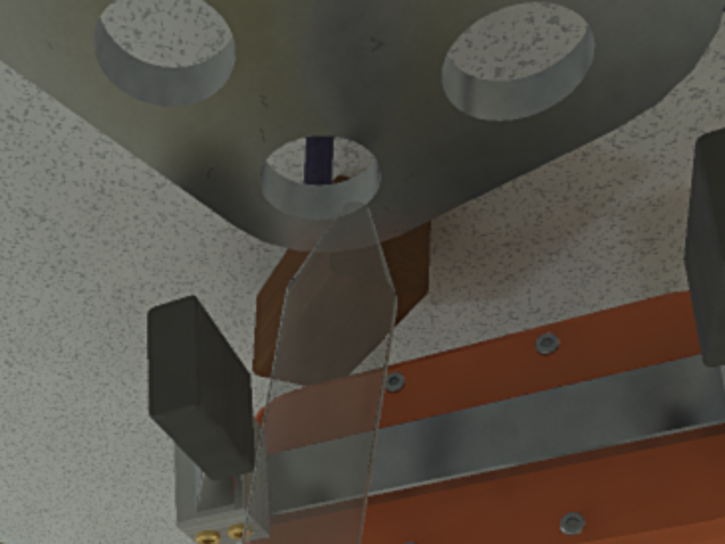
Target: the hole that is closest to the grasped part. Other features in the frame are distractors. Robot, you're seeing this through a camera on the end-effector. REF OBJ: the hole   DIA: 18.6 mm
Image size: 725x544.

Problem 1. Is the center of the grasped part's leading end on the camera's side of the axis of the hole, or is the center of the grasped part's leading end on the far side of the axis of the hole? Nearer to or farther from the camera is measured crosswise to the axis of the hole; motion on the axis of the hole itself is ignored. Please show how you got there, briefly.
Tip at [355, 211], hole at [319, 180]
Gap along the axis ≈ 6.2 mm
Pushed straight in, it lands at [357, 174]
Its miss has a component of 5.2 px towards the camera
Scale that way ≈ 4.59 px/mm
Offset = 5.2 / 4.59 = 1.1 mm
Answer: camera's side

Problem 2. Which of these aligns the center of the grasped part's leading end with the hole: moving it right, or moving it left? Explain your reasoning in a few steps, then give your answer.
Tip at [355, 211], hole at [319, 180]
Gap along the axis ≈ 6.2 mm
Pushed straight in, it lands at [357, 174]
Its miss has a component of 37.5 px right
Scale that way ≈ 6.63 px/mm
Offset = 37.5 / 6.63 = 5.7 mm
Answer: left

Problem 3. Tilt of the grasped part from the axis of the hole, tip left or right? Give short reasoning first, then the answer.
Tip at [355, 211]
50 mm back along its center line: [303, 524]
If it were straight, that would be at [341, 529]
The difference has a component of 38.2 px left
At about 7.13 px/mm, that's 38.2 / 7.13 = 5.4 mm
Its back end leans asin(5.4 / 50) = 6° that way, so its tip points right
Answer: right

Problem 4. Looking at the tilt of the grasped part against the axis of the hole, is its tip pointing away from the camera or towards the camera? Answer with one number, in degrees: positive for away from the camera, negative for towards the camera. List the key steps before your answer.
If it were straight, the grasped part would be seen about 54° from end-on
It's seen about 53° from end-on
Its back end leans 54 - 53 = 1° towards the camera, so its tip points away from the camera
Answer: 1

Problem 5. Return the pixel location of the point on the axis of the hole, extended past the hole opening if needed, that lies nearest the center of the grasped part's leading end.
[317, 216]
